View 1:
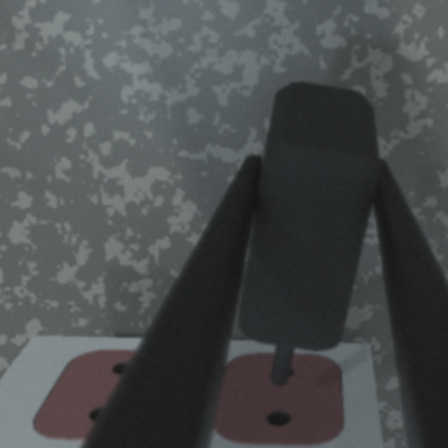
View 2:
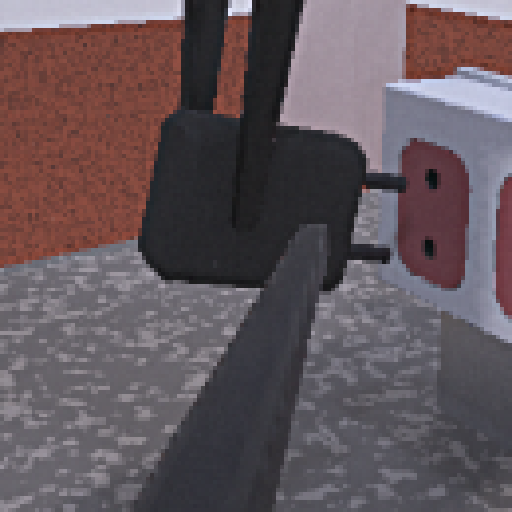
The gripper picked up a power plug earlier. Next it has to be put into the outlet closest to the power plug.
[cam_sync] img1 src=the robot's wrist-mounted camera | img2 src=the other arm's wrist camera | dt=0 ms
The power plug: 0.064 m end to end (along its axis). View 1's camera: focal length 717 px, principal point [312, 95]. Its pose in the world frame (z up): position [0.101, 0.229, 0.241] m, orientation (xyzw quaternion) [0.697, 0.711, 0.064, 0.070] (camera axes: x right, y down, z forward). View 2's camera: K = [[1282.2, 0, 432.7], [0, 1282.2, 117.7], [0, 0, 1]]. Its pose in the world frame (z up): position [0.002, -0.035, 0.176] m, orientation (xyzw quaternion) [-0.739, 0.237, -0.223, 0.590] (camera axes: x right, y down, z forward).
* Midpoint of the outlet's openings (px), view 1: [281, 393]
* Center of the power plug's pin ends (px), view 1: [281, 351]
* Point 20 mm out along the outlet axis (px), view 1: [282, 319]
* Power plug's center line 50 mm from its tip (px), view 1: [315, 173]
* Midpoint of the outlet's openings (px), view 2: [430, 214]
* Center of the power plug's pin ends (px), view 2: [395, 219]
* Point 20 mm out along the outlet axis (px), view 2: [369, 224]
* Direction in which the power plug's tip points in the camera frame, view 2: [0.84, 0.14, 0.52]
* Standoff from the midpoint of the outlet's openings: 0.0115 m
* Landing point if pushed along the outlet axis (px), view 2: [430, 214]
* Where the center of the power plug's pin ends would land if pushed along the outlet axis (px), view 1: [281, 393]
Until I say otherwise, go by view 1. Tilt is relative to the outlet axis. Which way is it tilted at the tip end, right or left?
left
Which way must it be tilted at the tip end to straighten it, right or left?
right
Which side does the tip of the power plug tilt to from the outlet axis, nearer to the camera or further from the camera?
Further
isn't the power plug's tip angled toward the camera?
no
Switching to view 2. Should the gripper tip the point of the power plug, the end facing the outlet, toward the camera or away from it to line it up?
Away from it
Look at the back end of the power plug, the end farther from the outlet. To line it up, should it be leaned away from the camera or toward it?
Toward it
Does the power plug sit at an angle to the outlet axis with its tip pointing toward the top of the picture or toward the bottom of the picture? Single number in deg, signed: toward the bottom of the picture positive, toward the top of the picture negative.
14
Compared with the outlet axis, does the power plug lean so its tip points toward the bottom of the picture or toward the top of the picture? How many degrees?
Down, 14°
